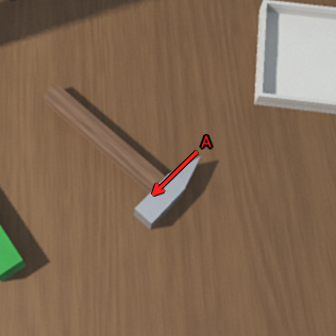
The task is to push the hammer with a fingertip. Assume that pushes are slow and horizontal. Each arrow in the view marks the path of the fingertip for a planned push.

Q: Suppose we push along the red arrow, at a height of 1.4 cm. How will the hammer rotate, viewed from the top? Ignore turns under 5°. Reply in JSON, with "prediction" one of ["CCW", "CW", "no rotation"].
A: {"prediction": "no rotation"}
